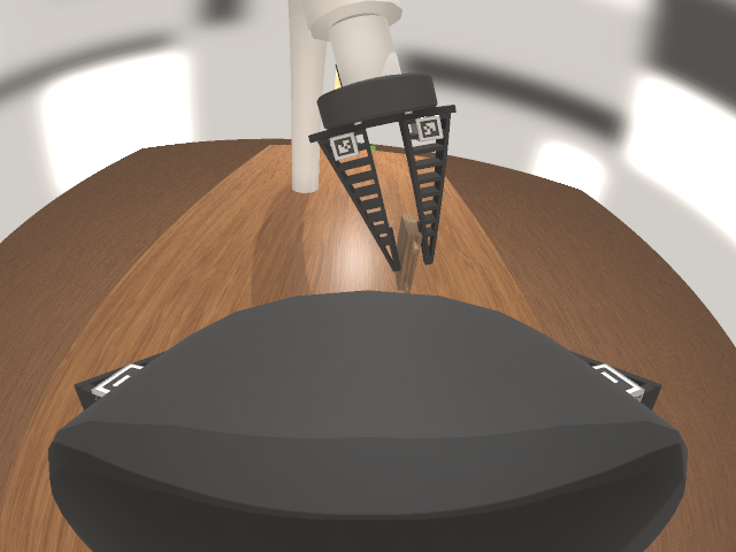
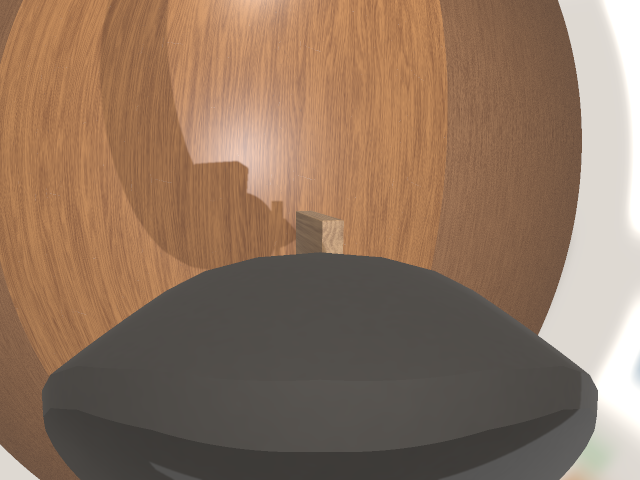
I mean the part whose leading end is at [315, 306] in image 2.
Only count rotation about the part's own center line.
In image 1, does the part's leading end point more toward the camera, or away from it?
toward
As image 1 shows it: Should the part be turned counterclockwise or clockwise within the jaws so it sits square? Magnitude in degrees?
19 degrees counterclockwise
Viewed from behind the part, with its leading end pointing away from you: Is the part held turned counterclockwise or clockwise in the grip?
counterclockwise
